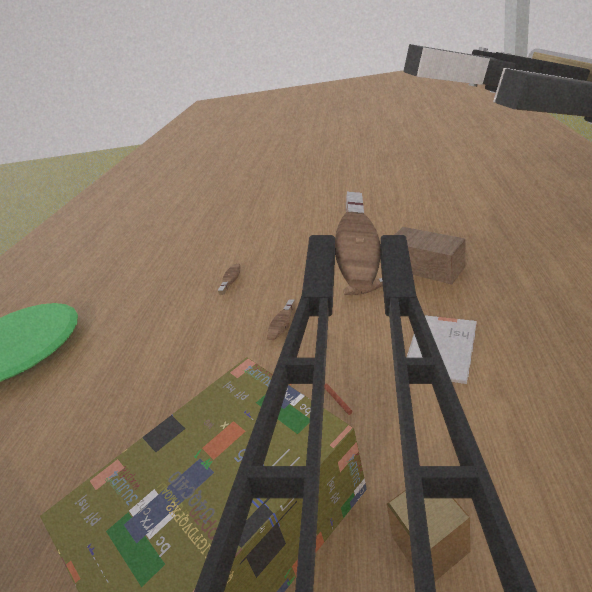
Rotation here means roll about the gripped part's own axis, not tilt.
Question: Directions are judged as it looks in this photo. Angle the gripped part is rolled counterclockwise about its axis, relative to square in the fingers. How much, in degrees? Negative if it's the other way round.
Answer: -7
